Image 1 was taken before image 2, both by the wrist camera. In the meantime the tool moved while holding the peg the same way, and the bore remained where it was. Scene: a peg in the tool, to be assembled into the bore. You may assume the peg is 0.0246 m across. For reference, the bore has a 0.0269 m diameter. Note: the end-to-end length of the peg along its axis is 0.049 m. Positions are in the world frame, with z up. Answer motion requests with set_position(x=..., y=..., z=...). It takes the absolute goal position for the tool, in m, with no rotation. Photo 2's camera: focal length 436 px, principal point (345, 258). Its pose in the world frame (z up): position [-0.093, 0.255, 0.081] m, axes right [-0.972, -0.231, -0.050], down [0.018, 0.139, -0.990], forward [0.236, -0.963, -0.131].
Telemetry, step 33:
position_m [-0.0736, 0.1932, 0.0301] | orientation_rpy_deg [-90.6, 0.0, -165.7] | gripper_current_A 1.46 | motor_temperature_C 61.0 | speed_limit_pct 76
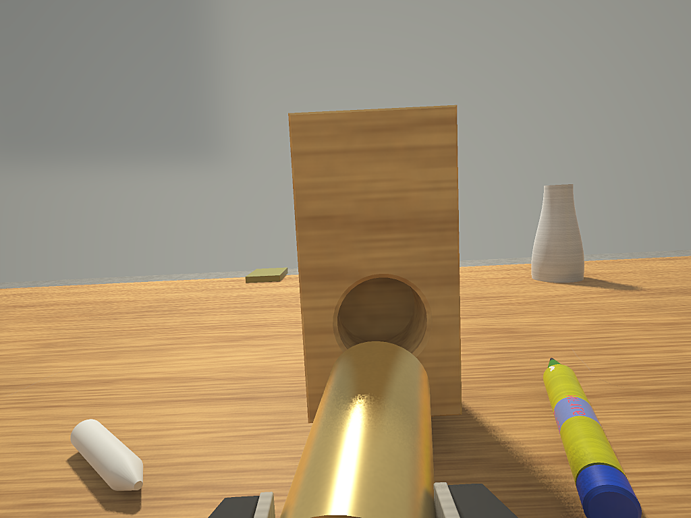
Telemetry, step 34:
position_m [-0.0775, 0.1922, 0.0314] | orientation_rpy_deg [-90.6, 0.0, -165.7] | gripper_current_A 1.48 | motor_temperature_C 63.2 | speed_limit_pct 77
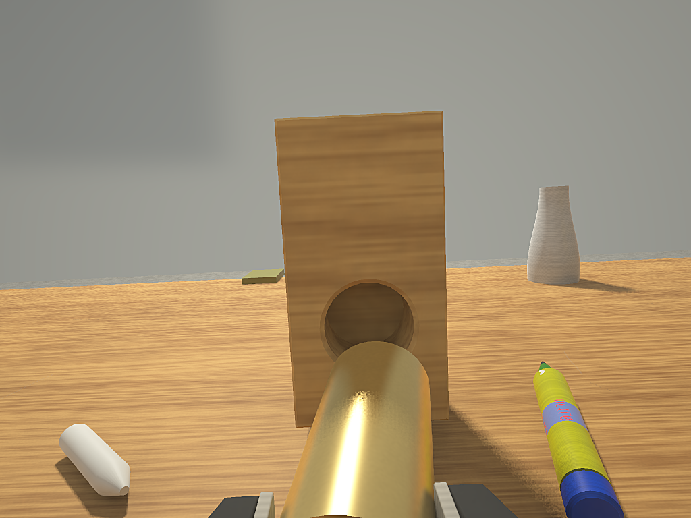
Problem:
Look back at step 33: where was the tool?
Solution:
[-0.0736, 0.1932, 0.0301]
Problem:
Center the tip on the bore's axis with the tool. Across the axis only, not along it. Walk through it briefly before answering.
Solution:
Now at [-0.0775, 0.1922, 0.0314]
Move by [0.0003, 0.0001, 0.0080]
x: -0.0775 + 0.0003 = -0.0772
y: 0.1922 + 0.0001 = 0.1923
z: 0.0314 + 0.0080 = 0.0394
=> set_position(x=-0.0772, y=0.1923, z=0.0394)
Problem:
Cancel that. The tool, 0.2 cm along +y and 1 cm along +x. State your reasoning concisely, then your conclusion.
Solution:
Now at [-0.0775, 0.1922, 0.0314]
Move by [0.0100, 0.0020, 0.0000]
x: -0.0775 + 0.0100 = -0.0675
y: 0.1922 + 0.0020 = 0.1942
z: 0.0314 + 0.0000 = 0.0314
=> set_position(x=-0.0675, y=0.1942, z=0.0314)
